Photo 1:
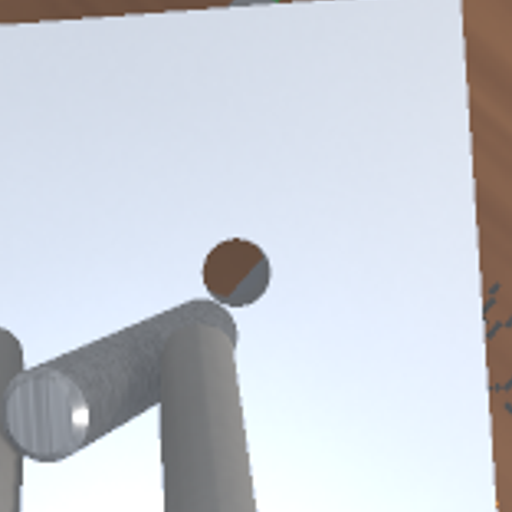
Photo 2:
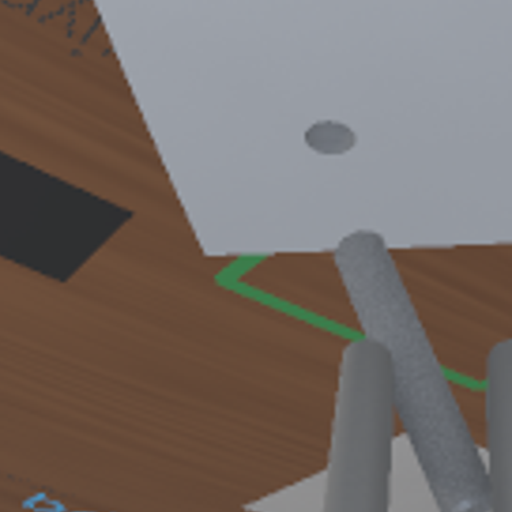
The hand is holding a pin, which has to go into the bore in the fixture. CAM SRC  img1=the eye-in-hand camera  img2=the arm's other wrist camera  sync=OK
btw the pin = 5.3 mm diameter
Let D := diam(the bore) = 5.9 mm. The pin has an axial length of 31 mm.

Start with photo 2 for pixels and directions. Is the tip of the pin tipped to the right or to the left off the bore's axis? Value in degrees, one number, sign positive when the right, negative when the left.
-22

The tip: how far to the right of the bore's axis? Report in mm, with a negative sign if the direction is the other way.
3.6

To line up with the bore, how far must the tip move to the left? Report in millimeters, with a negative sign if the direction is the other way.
3.6

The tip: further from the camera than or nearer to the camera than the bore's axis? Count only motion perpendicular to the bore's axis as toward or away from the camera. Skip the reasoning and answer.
nearer

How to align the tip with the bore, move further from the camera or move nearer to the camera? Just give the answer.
further
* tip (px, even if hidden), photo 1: (205, 333)
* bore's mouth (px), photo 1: (236, 272)
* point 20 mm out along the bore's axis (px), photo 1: (263, 310)
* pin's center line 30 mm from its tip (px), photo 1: (45, 414)
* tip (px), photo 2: (356, 244)
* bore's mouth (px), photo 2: (330, 138)
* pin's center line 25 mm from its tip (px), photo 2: (448, 457)
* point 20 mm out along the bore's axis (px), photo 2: (318, 287)
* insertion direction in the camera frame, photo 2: [0.00, -0.80, 0.60]
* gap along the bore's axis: 16.2 mm
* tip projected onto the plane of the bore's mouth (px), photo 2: (363, 124)
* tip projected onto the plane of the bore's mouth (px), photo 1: (190, 300)

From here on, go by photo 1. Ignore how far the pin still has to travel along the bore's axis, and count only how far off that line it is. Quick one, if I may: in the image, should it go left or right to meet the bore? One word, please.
right

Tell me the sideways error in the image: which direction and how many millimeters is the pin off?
Left, 3.9 mm
